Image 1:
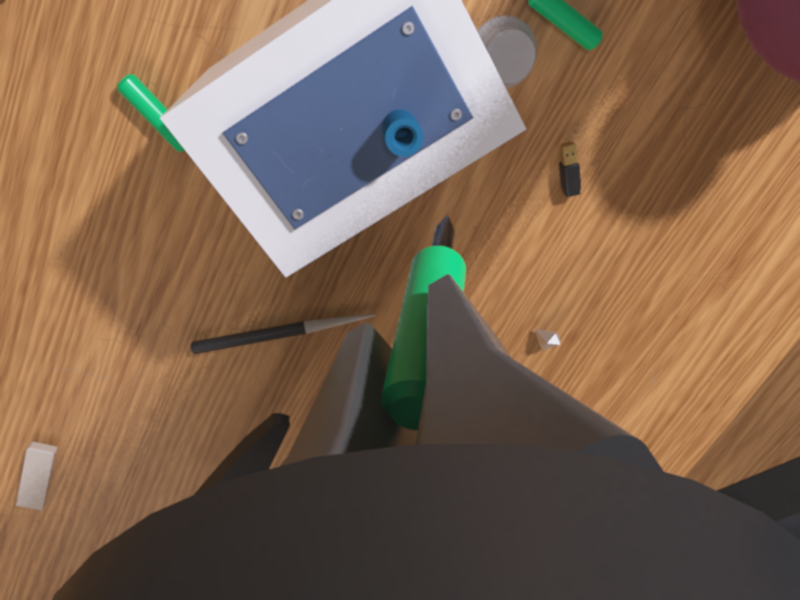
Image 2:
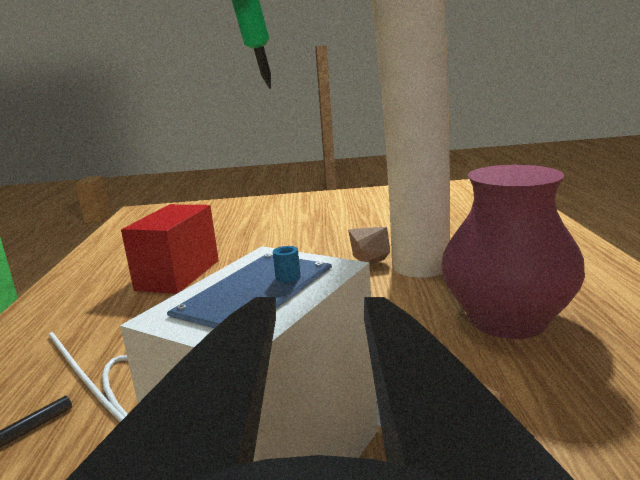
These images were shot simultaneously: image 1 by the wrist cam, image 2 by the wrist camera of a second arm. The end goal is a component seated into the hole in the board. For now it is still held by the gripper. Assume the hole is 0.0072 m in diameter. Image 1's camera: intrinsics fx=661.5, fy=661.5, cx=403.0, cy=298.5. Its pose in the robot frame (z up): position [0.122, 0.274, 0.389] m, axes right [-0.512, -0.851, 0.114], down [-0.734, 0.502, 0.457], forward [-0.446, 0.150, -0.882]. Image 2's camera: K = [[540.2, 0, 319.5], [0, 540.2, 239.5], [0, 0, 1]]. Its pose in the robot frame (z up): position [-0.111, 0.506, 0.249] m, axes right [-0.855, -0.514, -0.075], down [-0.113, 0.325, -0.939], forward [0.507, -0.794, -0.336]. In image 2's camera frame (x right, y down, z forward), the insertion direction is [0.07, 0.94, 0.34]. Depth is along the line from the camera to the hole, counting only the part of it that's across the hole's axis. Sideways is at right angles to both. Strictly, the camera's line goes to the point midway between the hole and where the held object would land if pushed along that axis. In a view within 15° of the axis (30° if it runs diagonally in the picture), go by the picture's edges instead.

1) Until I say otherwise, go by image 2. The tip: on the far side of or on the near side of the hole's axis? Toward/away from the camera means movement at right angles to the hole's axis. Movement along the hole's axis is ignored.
Far side
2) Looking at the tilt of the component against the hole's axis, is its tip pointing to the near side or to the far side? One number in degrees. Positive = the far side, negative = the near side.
+15
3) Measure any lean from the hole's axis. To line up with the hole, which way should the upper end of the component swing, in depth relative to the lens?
Away from the lens
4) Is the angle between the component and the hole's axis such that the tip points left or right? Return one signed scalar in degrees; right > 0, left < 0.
+9
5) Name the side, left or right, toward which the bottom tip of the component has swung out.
right
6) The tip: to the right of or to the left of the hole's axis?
Right
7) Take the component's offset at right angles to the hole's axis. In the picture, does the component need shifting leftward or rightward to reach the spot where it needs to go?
It needs shifting leftward.
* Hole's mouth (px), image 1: (404, 137)
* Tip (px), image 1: (447, 216)
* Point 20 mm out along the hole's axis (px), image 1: (411, 151)
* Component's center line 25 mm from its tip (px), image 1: (438, 271)
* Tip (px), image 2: (270, 88)
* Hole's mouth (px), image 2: (285, 250)
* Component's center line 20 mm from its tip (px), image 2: (259, 49)
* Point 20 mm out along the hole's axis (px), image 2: (281, 215)
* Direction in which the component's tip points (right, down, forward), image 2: [0.21, 0.80, 0.57]
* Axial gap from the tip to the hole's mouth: 86.5 mm
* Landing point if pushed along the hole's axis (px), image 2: (286, 249)
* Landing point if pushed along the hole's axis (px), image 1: (407, 135)
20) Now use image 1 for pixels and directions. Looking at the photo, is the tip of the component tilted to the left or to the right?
To the right.
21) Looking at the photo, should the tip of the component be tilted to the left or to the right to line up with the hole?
To the left.
